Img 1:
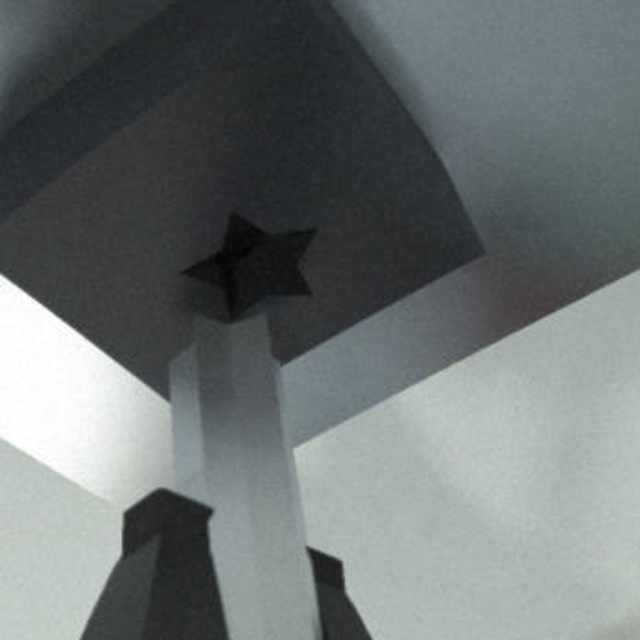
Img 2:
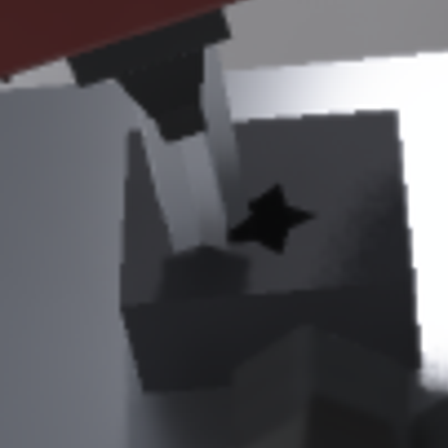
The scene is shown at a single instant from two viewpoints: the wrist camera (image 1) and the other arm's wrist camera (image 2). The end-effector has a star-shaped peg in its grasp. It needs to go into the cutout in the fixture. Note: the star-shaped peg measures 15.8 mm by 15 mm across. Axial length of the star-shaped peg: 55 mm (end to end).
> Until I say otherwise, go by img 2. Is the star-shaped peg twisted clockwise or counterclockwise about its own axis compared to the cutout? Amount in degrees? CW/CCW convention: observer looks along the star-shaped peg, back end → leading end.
13° counterclockwise
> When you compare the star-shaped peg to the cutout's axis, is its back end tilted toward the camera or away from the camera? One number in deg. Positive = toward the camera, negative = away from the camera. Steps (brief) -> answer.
Leading end at [205, 226]
10 mm back along its center line: [196, 184]
If it were straight, that would be at [196, 186]
The difference has a component of 1.8 px away from the camera
At about 3.83 px/mm, that's 1.8 / 3.83 = 0.5 mm
Its back end leans asin(0.5 / 10) = 3° that way, so its leading end points toward the camera
So: -3
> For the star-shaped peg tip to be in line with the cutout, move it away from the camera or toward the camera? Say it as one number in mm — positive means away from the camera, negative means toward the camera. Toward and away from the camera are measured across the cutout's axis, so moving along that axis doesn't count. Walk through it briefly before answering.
Img 2: leading end at [205, 226], cutout at [263, 219]
Img 1: leading end at [226, 349], cutout at [255, 267]
Let g be the gap along the axis, d the offset away from img 2's camera, and s the offset to the right in img 2
s ≈ -10.5 mm
In img 2 it looks 0.4 mm out along the axis: 0.73 g + 0.69 d + 0.02 s = 0.4
In img 1 it looks 10.5 mm out along the axis: 0.65 g - 0.64 d - 0.42 s = 10.5
Solving: g = 5.0 mm, d = -4.4 mm
So: 4.4
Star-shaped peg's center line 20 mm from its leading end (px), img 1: [237, 457]
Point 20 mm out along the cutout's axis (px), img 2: [249, 138]
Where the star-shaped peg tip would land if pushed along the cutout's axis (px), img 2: [209, 246]
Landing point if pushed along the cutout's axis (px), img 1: [222, 325]
